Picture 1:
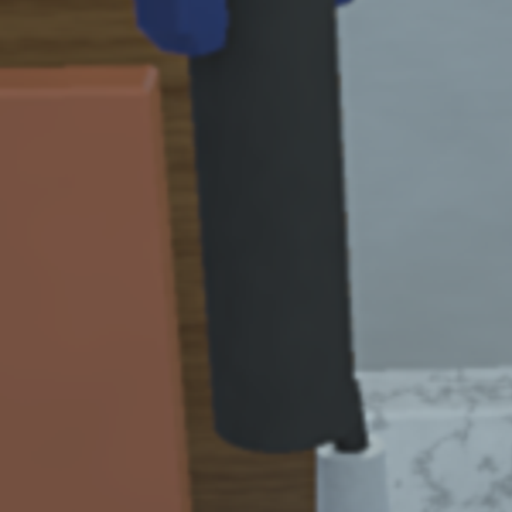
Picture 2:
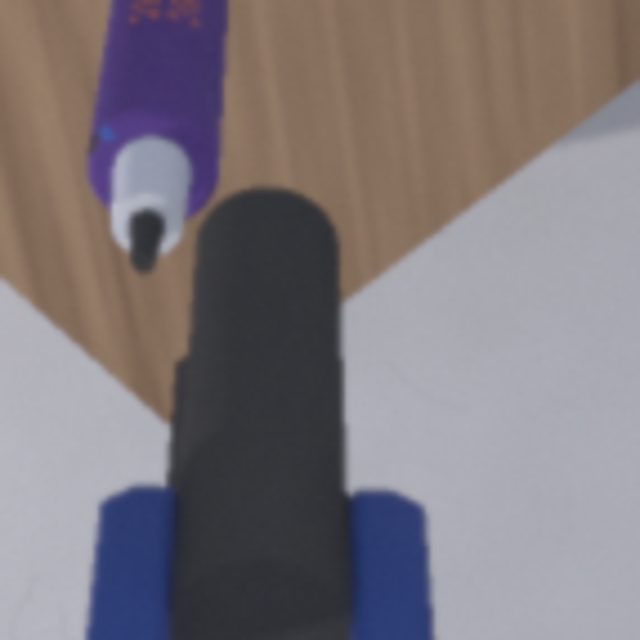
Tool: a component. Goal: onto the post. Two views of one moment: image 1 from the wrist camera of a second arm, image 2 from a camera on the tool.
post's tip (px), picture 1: (347, 382)
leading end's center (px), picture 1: (285, 425)
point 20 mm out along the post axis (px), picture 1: (335, 142)
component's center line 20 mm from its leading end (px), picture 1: (270, 178)
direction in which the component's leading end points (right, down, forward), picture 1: [0.00, 0.93, 0.37]
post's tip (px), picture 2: (143, 263)
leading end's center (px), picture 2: (267, 248)
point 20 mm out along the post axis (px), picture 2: (127, 417)
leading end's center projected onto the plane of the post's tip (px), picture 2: (267, 247)
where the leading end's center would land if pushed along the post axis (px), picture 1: (285, 427)

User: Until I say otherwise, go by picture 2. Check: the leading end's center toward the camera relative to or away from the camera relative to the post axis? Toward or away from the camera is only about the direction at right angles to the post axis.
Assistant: toward

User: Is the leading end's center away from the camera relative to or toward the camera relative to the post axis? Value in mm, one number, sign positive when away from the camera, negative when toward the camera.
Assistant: -2.1

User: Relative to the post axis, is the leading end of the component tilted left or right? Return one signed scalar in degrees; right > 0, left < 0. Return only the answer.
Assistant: 0
